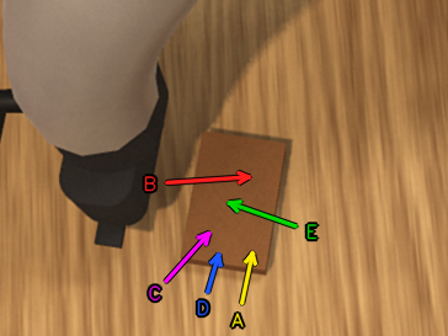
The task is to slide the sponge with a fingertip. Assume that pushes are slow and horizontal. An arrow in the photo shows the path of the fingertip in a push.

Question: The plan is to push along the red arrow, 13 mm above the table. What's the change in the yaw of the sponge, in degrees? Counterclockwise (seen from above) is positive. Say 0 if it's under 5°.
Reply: -32

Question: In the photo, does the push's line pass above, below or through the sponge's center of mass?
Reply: Above it

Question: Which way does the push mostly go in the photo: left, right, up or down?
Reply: right

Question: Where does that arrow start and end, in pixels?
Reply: From (166, 182) to (248, 177)
